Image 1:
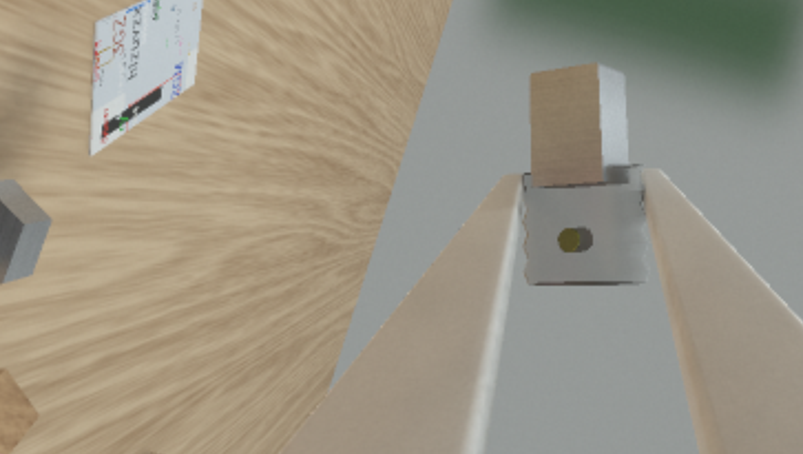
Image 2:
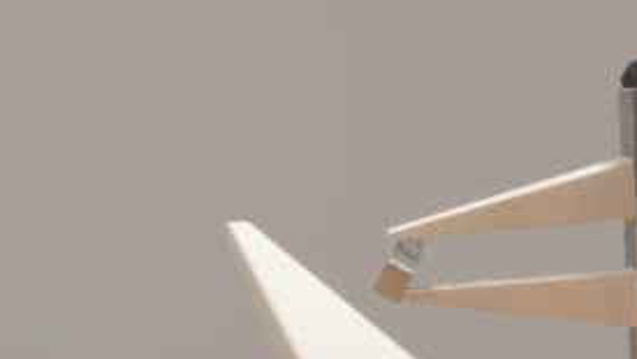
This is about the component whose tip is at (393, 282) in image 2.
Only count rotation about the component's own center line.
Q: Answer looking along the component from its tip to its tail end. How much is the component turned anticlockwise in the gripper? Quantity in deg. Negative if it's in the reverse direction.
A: -29
